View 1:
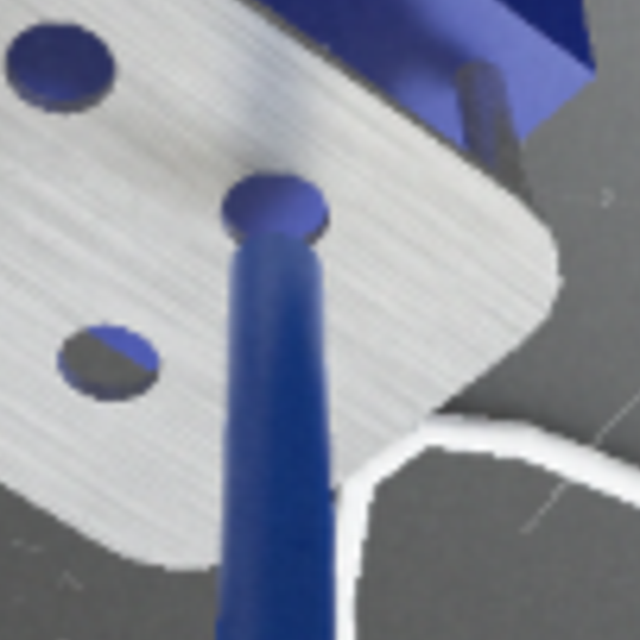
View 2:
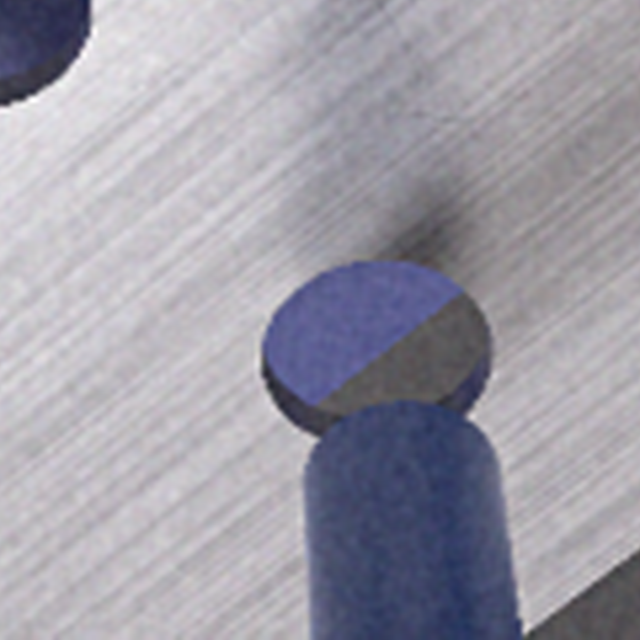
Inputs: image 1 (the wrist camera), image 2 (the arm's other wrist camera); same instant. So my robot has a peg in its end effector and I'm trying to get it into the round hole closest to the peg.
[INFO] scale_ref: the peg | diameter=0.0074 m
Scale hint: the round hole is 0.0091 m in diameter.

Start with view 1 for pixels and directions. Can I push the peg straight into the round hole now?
Yes. It's lined up and straight, so push it straight in.

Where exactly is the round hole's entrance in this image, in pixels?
(274,215)

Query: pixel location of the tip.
(275,269)

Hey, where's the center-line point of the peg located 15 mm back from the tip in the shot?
(276,424)

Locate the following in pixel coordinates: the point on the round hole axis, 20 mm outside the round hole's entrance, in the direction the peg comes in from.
(276,409)

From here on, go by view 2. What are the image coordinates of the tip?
(402,482)

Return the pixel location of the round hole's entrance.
(377,356)

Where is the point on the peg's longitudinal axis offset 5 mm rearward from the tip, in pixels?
(411,581)

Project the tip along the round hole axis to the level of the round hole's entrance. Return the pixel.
(391,358)

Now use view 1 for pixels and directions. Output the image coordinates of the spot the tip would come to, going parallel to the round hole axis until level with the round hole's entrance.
(275,209)
